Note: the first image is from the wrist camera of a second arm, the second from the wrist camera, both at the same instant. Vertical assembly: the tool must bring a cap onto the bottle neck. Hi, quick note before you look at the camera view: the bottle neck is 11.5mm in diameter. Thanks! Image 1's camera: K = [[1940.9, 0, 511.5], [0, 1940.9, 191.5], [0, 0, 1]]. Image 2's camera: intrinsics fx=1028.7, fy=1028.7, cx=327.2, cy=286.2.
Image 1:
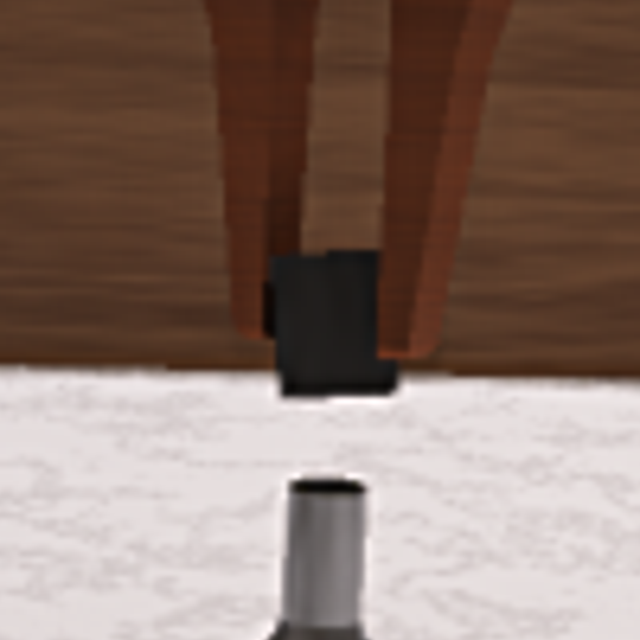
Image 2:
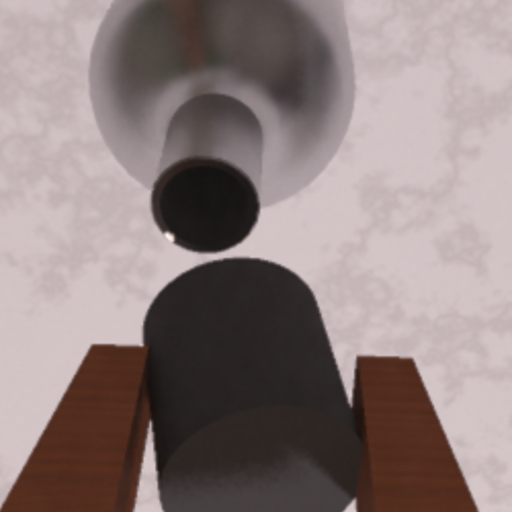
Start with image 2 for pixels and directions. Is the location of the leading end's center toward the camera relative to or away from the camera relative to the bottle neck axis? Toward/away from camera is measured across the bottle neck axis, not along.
Away
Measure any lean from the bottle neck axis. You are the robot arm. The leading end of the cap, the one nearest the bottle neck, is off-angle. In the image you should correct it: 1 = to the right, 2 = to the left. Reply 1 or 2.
1
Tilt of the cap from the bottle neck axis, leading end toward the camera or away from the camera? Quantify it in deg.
Toward, 6.1 degrees
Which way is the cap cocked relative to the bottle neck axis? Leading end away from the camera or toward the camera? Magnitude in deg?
Toward, 6.1 degrees
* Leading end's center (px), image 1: (339, 397)
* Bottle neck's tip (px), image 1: (328, 485)
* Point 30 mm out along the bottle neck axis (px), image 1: (340, 273)
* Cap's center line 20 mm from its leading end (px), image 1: (334, 259)
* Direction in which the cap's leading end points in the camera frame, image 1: [0.05, 0.99, -0.11]
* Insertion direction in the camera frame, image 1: [-0.06, 1.00, 0.08]
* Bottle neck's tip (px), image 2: (205, 207)
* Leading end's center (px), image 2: (232, 327)
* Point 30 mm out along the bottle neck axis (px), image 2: (179, 373)
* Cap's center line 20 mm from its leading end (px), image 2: (263, 477)
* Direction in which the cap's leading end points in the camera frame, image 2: [-0.21, -0.61, 0.77]
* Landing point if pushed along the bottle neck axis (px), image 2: (236, 272)
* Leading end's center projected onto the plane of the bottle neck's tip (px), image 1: (335, 472)
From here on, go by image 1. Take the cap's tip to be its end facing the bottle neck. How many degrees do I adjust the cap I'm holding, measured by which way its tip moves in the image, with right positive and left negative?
-5.5°
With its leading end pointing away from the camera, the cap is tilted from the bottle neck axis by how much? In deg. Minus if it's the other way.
-11.3
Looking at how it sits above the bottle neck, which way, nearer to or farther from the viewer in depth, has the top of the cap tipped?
Away from the viewer
